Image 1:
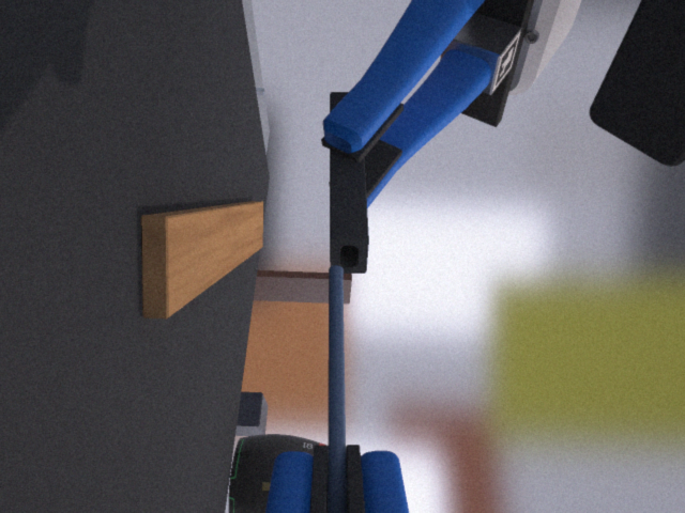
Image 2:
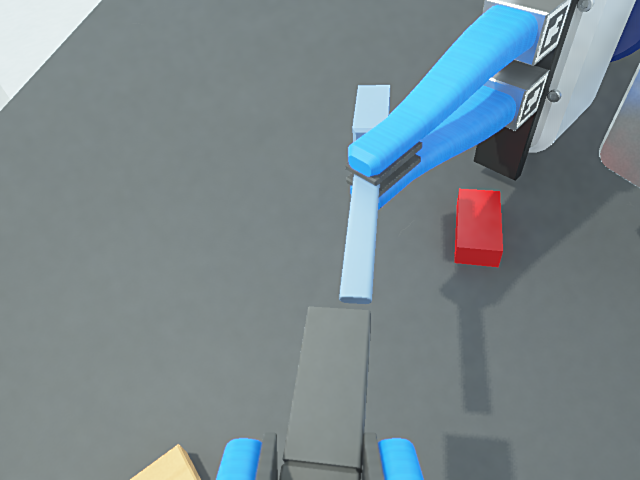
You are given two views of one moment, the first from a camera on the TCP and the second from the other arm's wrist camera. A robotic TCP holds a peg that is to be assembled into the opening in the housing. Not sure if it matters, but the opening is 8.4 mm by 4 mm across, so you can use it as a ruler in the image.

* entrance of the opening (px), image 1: x=348, y=257
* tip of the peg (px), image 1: x=335, y=274
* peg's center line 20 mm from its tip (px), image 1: x=336, y=362
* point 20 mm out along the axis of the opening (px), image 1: x=351, y=336
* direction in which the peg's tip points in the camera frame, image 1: [-0.01, -0.80, 0.60]
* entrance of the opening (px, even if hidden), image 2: x=340, y=318
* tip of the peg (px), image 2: x=355, y=300
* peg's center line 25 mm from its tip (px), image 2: x=362, y=219
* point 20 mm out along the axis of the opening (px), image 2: x=348, y=246
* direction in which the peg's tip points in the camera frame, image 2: [-0.13, 0.77, -0.63]
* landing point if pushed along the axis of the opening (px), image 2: x=352, y=326
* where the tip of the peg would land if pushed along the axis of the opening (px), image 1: x=335, y=250
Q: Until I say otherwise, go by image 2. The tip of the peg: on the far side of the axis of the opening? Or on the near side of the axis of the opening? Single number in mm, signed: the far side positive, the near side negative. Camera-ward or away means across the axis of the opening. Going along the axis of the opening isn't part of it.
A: +2.7
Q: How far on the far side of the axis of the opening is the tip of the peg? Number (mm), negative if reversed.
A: +2.7
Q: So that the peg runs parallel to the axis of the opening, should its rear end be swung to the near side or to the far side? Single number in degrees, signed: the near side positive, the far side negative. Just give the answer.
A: 0.0
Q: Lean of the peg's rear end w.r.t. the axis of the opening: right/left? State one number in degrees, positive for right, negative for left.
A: 0.0
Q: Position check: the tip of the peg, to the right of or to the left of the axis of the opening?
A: right
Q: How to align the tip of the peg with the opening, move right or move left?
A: left
